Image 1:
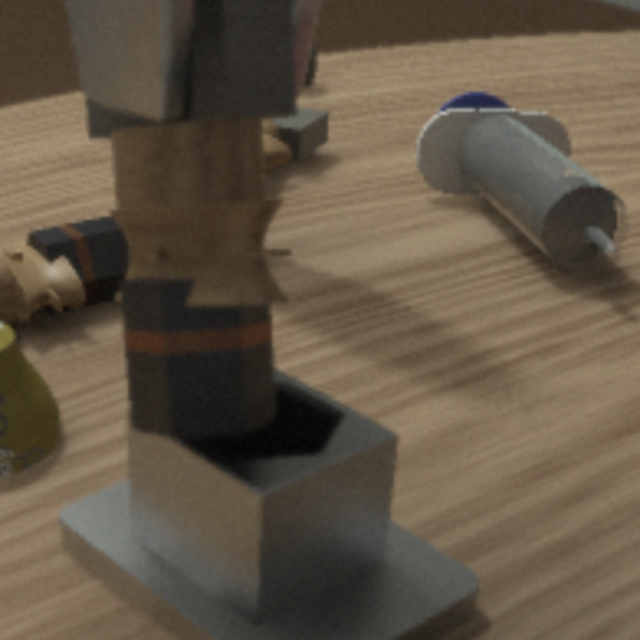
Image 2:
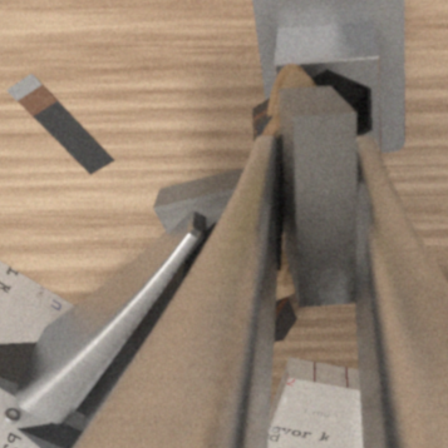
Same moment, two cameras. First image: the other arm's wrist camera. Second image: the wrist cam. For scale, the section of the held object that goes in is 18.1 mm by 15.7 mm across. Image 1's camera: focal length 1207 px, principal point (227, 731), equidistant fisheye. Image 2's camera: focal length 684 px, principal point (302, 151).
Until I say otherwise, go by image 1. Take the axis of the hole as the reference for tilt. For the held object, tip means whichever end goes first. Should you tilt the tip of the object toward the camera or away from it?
away
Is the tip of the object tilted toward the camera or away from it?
toward
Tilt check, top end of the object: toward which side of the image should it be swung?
Right
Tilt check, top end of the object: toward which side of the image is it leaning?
Left
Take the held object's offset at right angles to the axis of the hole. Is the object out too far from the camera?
No
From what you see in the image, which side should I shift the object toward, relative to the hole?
The right
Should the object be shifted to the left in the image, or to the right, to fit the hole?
It should be shifted to the right.
